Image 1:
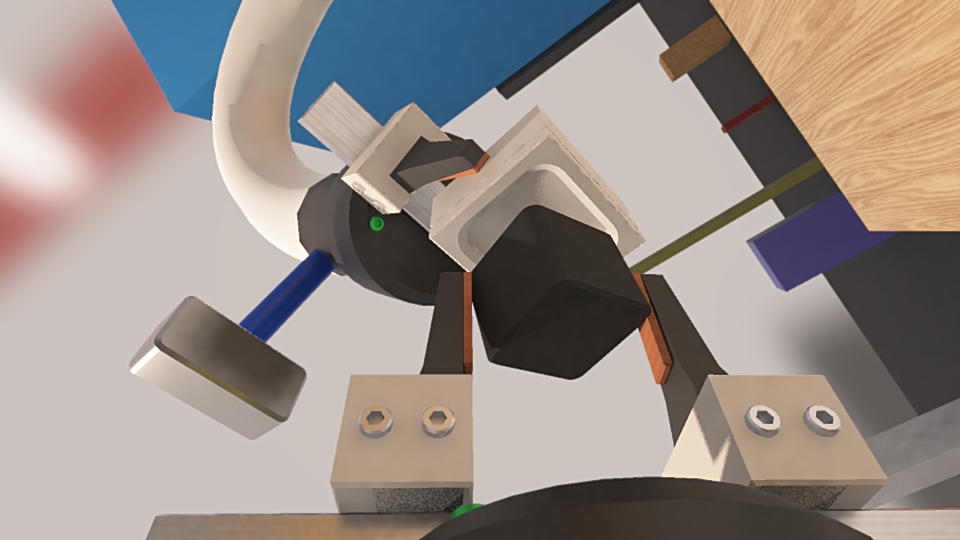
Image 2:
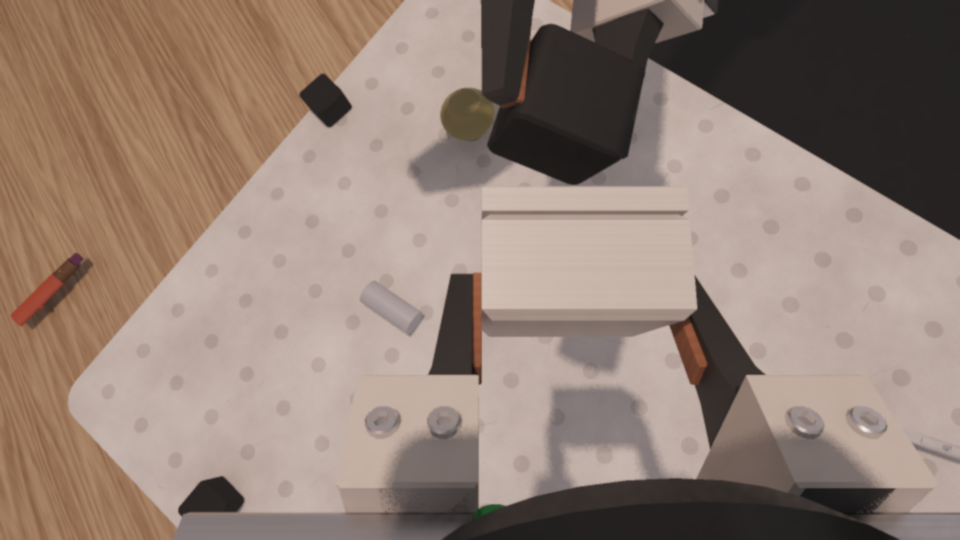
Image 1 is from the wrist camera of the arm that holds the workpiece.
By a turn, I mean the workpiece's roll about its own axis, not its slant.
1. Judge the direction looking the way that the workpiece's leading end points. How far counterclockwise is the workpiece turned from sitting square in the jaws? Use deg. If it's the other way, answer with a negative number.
-32

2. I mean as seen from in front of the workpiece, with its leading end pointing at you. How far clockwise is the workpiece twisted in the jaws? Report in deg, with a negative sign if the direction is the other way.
-32

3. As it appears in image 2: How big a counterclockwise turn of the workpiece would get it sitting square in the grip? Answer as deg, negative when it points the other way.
-32
